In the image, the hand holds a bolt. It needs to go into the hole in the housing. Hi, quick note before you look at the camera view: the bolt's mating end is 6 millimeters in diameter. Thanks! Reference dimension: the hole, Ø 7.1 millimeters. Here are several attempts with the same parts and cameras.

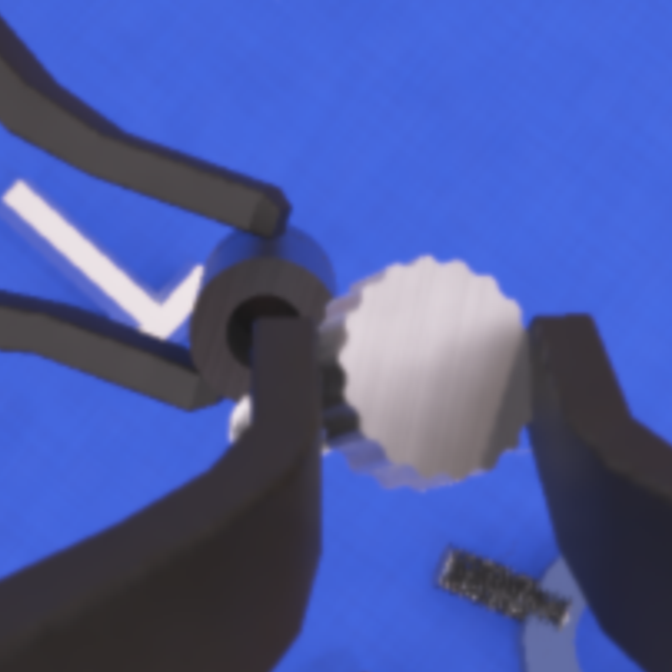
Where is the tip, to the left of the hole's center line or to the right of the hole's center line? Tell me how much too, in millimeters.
0 mm
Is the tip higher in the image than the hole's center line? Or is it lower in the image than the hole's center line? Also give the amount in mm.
lower, 2 mm
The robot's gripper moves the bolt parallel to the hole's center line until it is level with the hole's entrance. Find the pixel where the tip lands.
(267, 356)

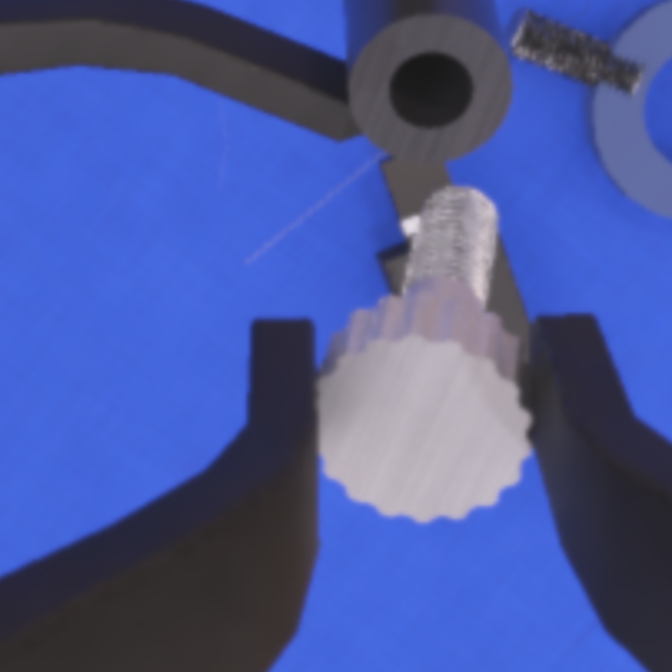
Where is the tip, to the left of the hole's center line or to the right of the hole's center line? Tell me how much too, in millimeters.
right, 1 mm
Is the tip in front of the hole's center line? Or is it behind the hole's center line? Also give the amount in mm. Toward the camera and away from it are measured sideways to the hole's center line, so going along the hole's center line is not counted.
behind, 1 mm
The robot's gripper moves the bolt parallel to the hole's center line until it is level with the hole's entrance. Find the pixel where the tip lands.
(441, 101)

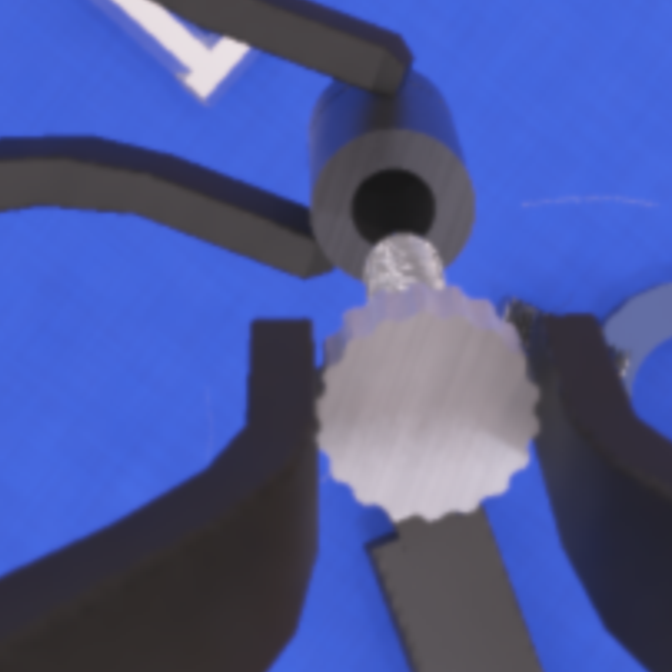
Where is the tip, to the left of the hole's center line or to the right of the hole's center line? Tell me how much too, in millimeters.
0 mm
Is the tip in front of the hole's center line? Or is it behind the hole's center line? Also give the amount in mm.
0 mm
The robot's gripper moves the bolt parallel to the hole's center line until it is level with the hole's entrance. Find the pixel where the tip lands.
(393, 213)

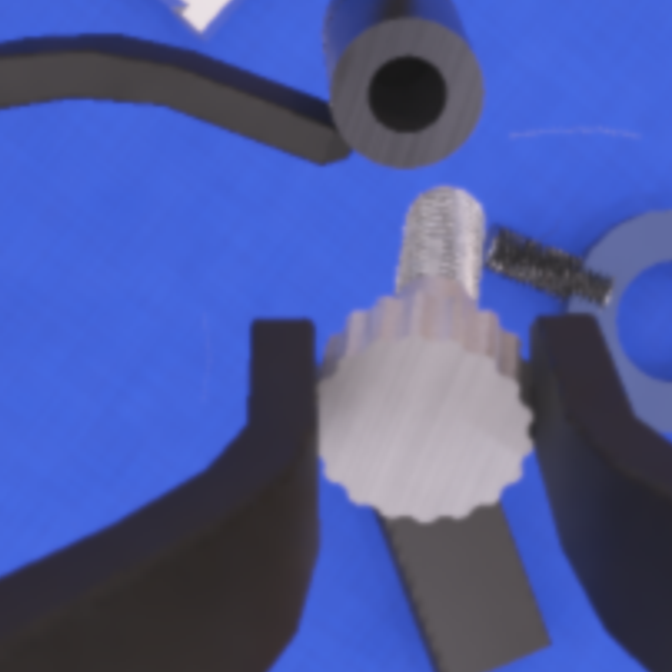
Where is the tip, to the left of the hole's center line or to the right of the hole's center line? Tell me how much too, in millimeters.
0 mm
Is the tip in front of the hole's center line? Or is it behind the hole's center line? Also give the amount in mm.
behind, 2 mm
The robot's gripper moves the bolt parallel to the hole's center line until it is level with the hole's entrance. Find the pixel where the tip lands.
(417, 115)

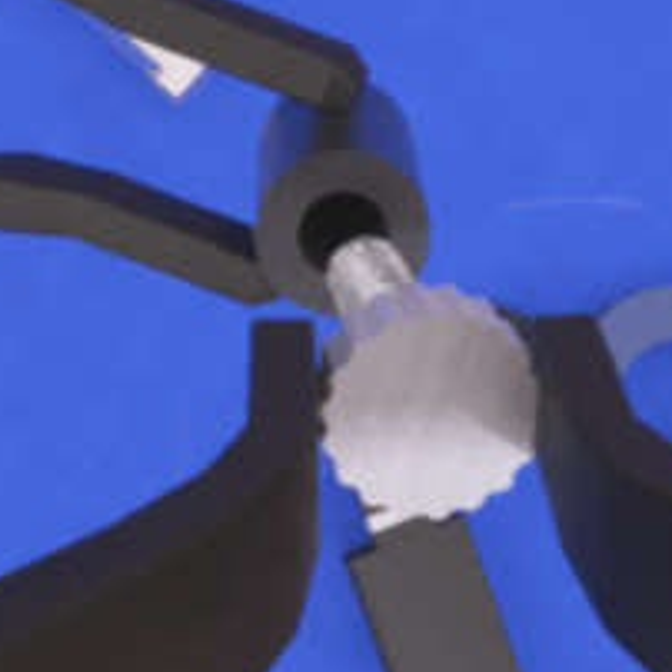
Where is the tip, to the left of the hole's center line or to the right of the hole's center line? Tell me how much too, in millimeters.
right, 1 mm
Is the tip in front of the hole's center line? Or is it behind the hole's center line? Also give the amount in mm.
behind, 2 mm
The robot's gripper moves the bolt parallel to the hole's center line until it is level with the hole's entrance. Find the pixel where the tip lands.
(363, 256)

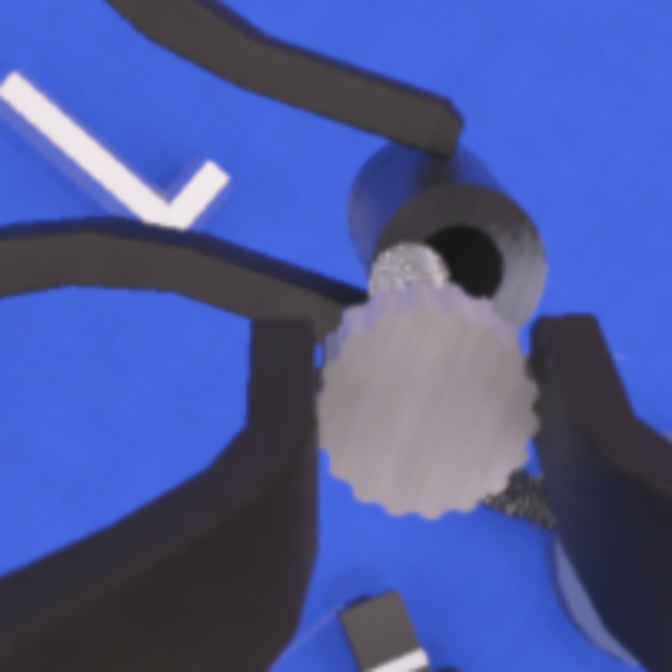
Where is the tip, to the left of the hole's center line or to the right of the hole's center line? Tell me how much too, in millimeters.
left, 4 mm
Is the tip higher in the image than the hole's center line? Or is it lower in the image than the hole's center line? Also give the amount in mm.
0 mm
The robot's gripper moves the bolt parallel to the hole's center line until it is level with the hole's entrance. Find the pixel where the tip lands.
(405, 272)

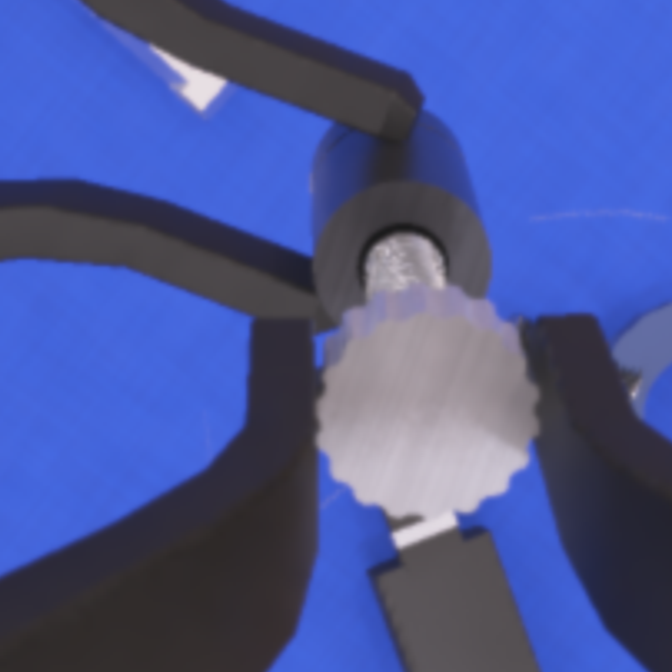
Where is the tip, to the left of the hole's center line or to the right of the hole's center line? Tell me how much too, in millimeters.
0 mm
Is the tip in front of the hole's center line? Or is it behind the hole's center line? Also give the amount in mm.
0 mm
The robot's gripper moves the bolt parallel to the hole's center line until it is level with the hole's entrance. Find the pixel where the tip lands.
(403, 266)

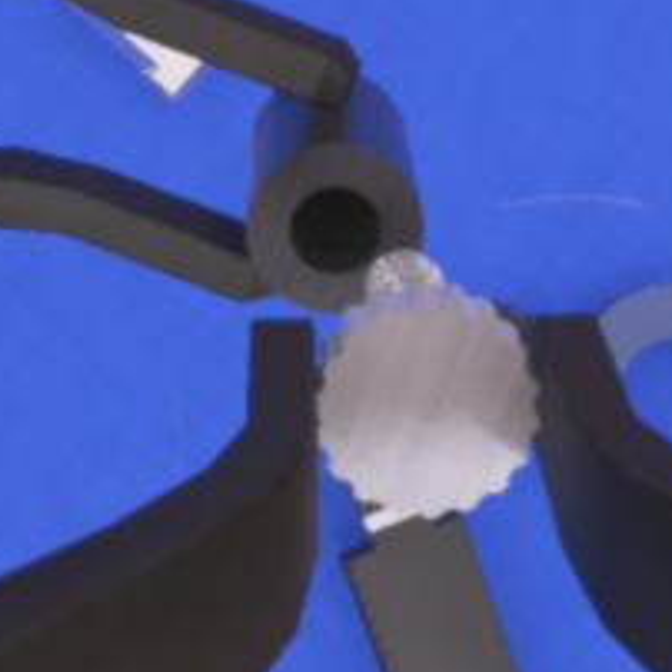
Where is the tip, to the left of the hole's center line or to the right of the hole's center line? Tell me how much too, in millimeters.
right, 5 mm
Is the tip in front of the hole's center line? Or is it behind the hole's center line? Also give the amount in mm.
behind, 4 mm
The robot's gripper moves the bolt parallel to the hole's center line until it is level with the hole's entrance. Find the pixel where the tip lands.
(401, 277)
